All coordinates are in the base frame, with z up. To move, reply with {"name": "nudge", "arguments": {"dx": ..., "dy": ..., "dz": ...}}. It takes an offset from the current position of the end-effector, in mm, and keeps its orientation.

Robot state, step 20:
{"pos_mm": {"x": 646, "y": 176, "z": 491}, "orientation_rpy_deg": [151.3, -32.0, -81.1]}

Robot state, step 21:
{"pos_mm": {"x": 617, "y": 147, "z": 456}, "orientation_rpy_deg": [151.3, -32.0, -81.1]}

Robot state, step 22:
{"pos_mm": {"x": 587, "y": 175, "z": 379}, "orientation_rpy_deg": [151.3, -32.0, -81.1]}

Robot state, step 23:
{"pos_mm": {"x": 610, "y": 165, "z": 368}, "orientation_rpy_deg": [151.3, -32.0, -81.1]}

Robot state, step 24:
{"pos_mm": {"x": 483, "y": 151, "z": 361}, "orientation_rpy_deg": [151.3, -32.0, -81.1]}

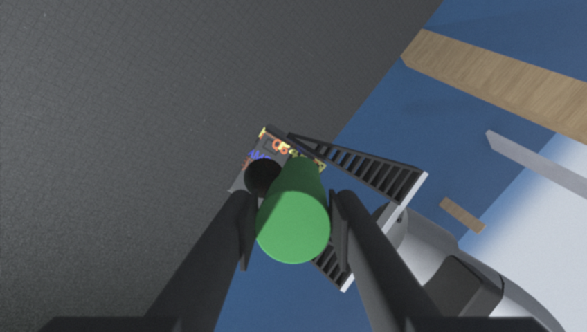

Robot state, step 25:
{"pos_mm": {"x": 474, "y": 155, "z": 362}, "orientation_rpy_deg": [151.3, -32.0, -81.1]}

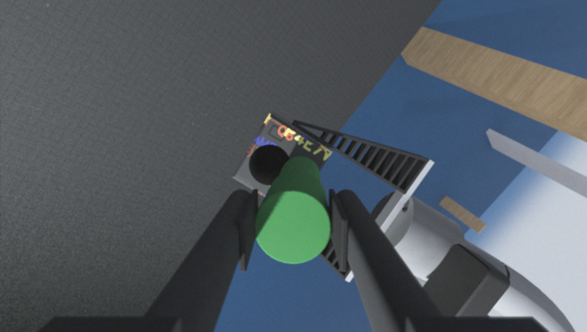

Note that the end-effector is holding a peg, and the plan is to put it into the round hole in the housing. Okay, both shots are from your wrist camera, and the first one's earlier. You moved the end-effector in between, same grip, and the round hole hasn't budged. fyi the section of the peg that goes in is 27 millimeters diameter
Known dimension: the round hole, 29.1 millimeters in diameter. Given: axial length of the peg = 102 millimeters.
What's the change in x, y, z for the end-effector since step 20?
{"x": -172, "y": -21, "z": -129}

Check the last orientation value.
[151.3, -32.0, -81.1]

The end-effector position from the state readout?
{"x": 474, "y": 155, "z": 362}
